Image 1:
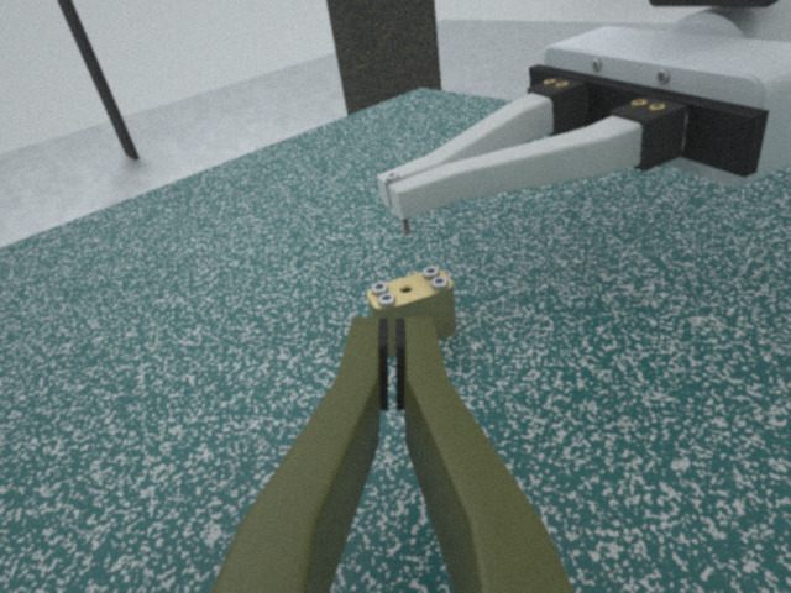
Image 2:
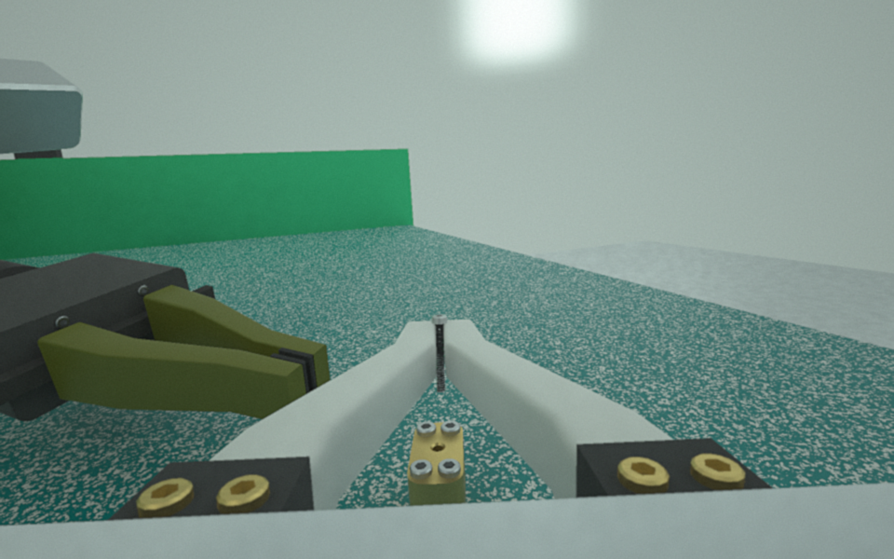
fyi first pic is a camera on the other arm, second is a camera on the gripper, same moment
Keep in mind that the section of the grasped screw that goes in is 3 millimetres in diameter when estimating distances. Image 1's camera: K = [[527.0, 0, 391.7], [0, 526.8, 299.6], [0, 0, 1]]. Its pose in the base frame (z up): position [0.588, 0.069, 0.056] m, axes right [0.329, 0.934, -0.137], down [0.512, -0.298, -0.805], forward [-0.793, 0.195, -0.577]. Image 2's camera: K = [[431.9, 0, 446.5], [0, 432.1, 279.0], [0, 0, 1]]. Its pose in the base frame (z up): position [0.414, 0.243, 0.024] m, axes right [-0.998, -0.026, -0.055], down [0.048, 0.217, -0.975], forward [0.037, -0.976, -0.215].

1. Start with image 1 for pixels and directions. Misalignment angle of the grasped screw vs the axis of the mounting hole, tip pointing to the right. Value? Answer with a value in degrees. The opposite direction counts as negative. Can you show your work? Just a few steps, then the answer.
Tip at (407, 233)
20 mm back along its center line: (394, 184)
If it were straight, that would be at (400, 183)
The difference has a component of 6.6 px to the left
At about 2.87 px/mm, that's 6.6 / 2.87 = 2.3 mm
Its top leans asin(2.3 / 20) = 7° that way, so its tip points to the right
Answer: 7

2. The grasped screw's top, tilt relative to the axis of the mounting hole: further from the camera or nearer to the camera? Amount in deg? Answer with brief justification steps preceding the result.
If it were straight, the grasped screw would be seen about 62° from end-on
It's seen about 62° from end-on
Its top leans 62 - 62 = 0°
Answer: 0°

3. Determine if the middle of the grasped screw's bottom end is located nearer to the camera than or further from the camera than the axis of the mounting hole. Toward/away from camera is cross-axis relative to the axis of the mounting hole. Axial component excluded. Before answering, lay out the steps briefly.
Image 1: tip at (407, 233), mounting hole at (406, 289)
Image 2: tip at (440, 391), mounting hole at (437, 447)
Let g be the gap along the axis, d the offset away from image 1's camera, and s the offset to the right in image 1
s ≈ 3.6 mm
In image 1 it looks 20.3 mm out along the axis: 0.83 g + 0.56 d - 0.01 s = 20.3
In image 2 it looks 2.1 mm across the axis (right is positive): 0.93 d - 0.36 s = 2.1
Solving: g = 22.0 mm, d = 3.7 mm
Answer: further
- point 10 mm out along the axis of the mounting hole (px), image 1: (402, 267)
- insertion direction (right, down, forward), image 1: [0.14, 0.81, 0.58]
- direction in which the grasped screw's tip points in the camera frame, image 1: [0.25, 0.78, 0.57]
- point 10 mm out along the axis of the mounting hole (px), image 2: (436, 419)
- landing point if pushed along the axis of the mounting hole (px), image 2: (444, 455)
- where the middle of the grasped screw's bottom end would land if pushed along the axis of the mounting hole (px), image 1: (414, 282)
